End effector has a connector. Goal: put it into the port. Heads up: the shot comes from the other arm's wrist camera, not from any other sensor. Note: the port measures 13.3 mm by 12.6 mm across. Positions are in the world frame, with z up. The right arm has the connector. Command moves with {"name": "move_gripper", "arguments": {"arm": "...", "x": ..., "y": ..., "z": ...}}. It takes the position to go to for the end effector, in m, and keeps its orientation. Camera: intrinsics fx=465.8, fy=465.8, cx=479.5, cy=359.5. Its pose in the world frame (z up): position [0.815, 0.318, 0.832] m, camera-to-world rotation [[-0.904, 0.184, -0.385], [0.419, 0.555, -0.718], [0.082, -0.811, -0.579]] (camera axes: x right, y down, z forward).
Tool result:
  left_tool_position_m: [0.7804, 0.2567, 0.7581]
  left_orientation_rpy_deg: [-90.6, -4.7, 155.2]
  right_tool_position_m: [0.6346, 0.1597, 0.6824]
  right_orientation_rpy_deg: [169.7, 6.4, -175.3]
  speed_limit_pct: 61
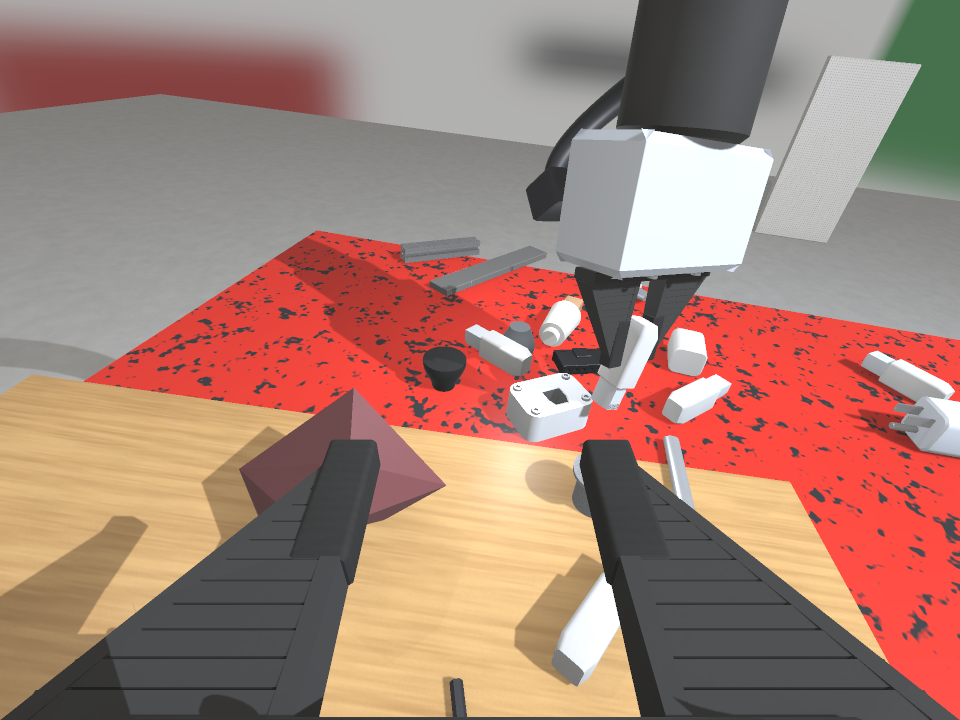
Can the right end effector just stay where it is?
{"name": "move_gripper", "arguments": {"arm": "right", "x": 0.6346, "y": 0.1597, "z": 0.6824}}

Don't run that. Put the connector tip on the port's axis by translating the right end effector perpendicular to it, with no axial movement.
{"name": "move_gripper", "arguments": {"arm": "right", "x": 0.6559, "y": 0.1399, "z": 0.6824}}
